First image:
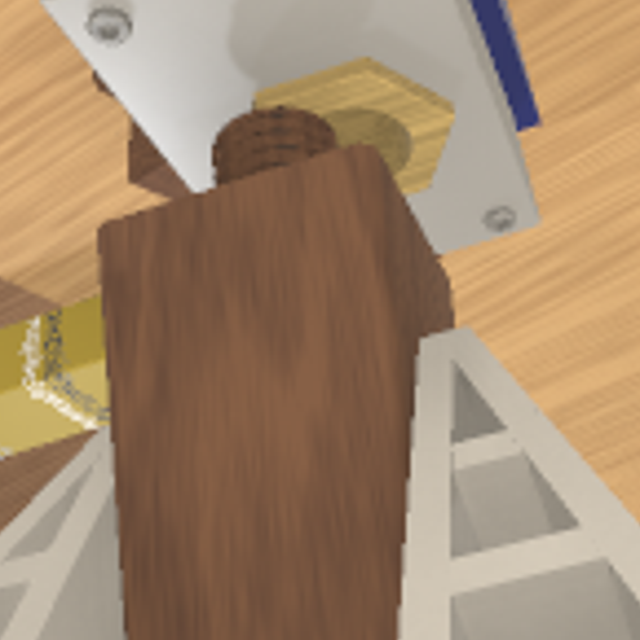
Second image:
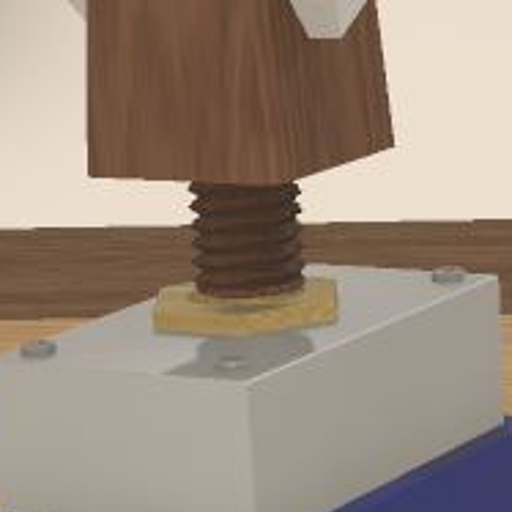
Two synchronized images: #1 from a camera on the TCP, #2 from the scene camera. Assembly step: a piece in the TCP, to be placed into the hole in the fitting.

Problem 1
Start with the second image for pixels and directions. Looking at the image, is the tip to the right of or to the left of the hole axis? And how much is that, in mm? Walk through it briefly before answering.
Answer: Tip at (250, 287), hole at (245, 292)
Gap along the axis ≈ 3.0 mm
Pushed straight in, it lands at (252, 308)
Its miss has a component of 5.8 px to the right
Scale that way ≈ 7.09 px/mm
Offset = 5.8 / 7.09 = 0.8 mm
Answer: Right, 0.8 mm
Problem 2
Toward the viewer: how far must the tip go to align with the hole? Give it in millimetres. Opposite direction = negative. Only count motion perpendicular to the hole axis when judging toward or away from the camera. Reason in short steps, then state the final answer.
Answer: The second image: tip at (250, 287), hole at (245, 292)
The first image: tip at (275, 145), hole at (347, 152)
Let g be the gap along the axis, d the offset away from the second image's camera, and s the offset to the right in the second image
s ≈ 0.8 mm
In the second image it looks 0.7 mm out along the axis: 0.98 g + 0.2 d = 0.7
In the first image it looks -8.8 mm across the axis (right is positive): 0.74 d - 0.67 s = -8.8
Solving: g = 3.0 mm, d = -11.2 mm
Answer: -11.2
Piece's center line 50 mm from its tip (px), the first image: (310, 531)
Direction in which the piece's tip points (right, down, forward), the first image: [-0.15, -0.78, 0.61]
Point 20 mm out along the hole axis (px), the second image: (235, 152)
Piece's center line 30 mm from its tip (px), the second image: (236, 69)
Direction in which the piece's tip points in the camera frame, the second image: [0.06, 0.94, 0.33]
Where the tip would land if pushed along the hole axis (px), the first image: (273, 127)
